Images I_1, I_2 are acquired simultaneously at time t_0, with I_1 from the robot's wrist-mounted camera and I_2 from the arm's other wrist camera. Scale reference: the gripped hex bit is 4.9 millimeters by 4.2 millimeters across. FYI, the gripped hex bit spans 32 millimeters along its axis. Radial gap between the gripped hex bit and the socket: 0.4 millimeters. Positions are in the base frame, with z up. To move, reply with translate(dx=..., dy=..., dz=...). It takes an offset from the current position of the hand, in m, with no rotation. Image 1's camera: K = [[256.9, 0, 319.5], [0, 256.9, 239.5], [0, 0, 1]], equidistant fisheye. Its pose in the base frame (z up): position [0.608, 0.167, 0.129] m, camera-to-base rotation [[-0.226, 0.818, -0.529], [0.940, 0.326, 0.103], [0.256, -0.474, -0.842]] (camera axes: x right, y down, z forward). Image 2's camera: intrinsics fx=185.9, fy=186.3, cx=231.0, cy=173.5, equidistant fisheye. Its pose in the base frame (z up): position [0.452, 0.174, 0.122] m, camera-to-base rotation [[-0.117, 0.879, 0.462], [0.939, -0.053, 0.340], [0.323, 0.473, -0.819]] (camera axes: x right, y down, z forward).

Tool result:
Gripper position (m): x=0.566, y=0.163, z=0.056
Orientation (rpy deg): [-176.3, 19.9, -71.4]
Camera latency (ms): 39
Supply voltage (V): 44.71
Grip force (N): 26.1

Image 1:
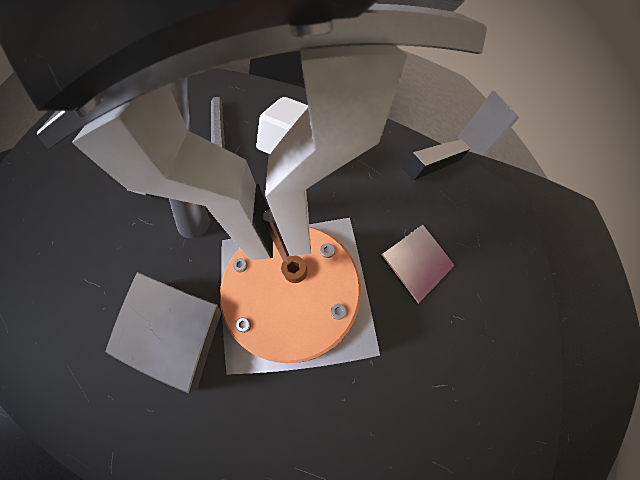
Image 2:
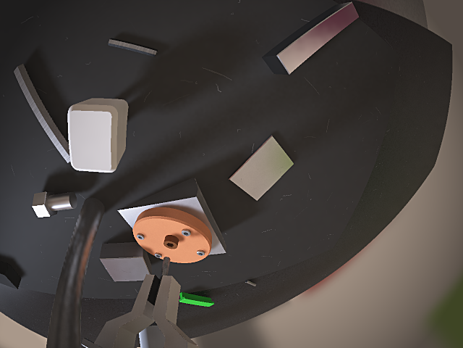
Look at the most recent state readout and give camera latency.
39 ms
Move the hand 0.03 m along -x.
translate(dx=-0.030, dy=0.000, dz=0.000)
